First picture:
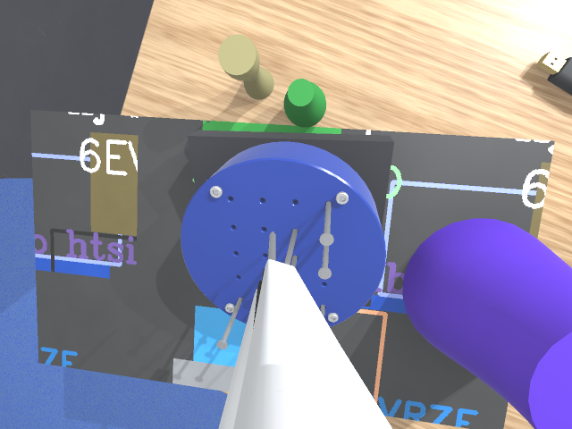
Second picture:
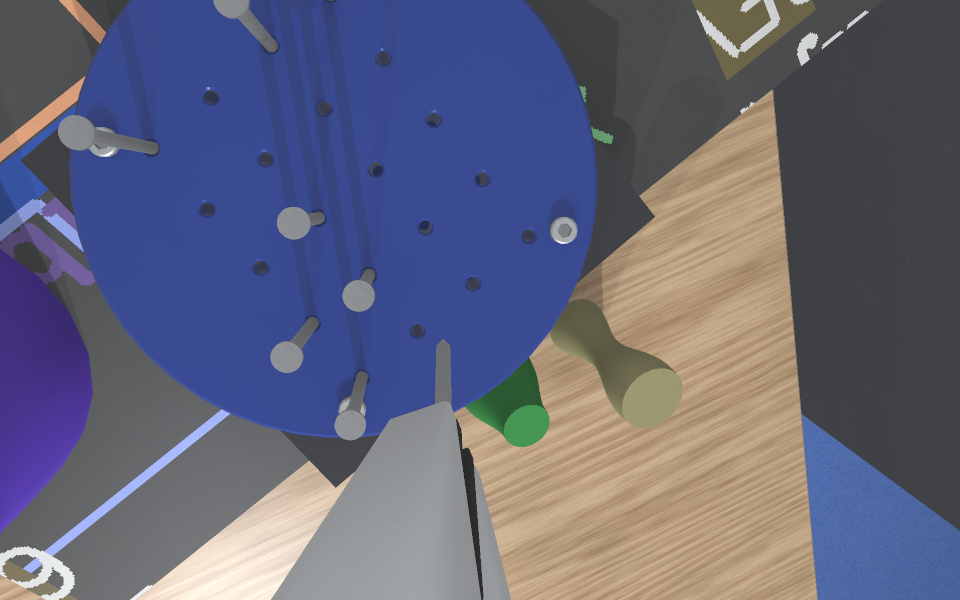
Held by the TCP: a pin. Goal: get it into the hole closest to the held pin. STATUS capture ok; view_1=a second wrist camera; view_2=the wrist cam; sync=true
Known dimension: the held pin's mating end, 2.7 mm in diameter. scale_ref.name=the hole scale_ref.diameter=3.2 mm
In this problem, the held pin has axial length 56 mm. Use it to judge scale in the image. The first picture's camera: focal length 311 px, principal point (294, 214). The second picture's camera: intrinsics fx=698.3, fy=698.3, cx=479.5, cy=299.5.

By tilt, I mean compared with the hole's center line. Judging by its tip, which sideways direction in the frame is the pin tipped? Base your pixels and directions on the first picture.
Left

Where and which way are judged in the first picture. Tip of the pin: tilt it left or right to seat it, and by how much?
Right by 7°

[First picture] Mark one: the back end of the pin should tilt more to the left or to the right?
left

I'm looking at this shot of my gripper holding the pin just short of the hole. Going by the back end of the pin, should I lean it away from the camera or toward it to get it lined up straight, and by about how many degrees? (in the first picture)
Away from the camera, 9°

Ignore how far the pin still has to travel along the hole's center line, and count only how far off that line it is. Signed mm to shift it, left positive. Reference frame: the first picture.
-5.9 mm

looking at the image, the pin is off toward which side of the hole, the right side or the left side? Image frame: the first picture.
the left side

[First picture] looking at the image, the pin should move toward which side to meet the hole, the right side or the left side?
the right side

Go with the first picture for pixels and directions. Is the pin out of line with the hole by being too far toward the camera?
No

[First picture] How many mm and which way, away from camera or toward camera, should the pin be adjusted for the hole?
2.0 mm toward the camera.

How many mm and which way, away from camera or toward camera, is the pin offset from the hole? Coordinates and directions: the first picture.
2.0 mm away from the camera.
